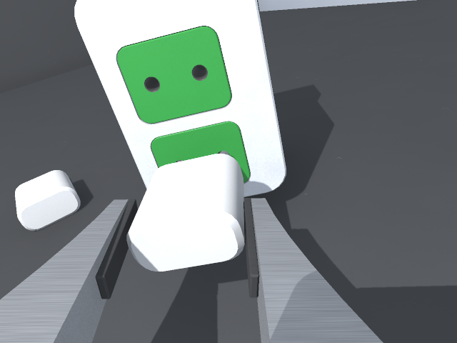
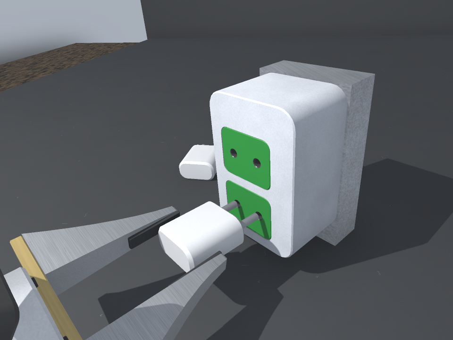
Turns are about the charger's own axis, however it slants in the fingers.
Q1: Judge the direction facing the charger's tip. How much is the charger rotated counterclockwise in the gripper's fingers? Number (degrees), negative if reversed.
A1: -14

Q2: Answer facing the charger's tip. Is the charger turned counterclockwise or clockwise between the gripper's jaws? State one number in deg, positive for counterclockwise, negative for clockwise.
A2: -14

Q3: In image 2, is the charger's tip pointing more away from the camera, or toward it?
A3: Away

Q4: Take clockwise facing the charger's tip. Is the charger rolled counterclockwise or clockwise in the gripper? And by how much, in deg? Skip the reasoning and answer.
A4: Clockwise, 14°

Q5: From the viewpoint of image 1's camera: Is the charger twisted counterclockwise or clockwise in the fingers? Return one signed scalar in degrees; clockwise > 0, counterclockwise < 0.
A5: -14
